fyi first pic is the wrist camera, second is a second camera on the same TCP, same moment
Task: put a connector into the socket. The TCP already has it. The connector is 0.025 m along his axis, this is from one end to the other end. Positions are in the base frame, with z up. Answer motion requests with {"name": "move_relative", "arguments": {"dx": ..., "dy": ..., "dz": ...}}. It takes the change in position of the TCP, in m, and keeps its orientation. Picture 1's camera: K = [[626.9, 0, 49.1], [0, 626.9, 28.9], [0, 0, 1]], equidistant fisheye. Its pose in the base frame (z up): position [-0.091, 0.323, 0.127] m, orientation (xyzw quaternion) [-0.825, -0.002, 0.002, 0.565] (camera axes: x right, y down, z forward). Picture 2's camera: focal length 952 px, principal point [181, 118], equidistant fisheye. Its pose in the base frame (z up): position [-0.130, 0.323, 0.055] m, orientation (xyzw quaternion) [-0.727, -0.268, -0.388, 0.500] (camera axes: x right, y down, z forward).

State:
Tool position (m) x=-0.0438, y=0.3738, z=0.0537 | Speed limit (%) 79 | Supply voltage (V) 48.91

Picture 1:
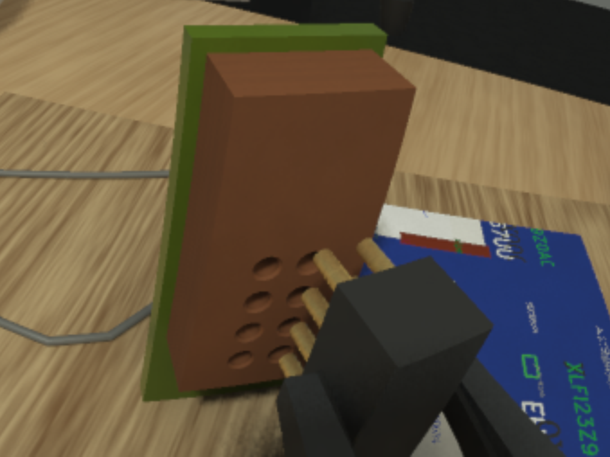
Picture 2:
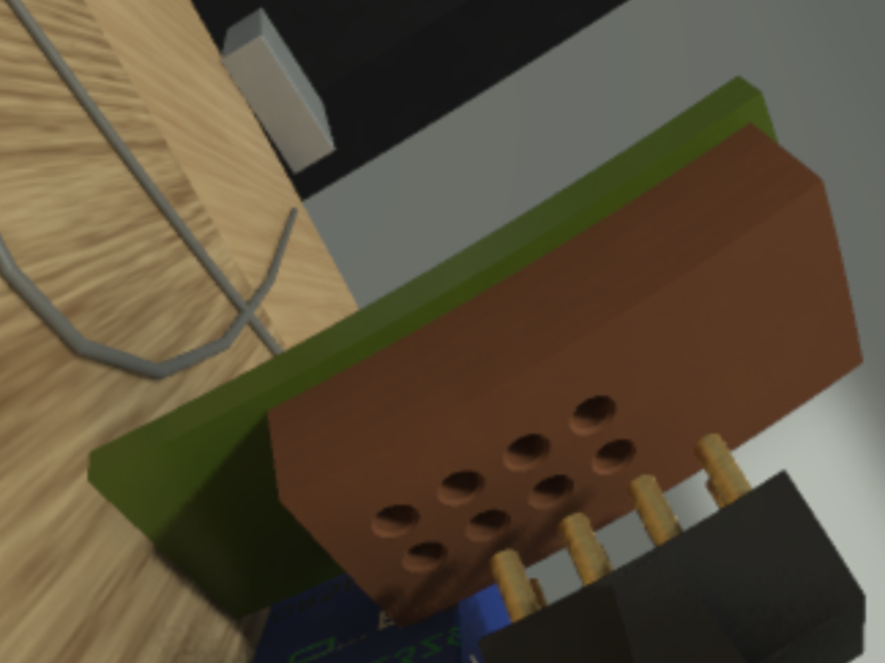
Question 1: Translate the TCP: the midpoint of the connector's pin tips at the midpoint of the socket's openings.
{"name": "move_relative", "arguments": {"dx": -0.0047, "dy": 0.0074, "dz": -0.0089}}
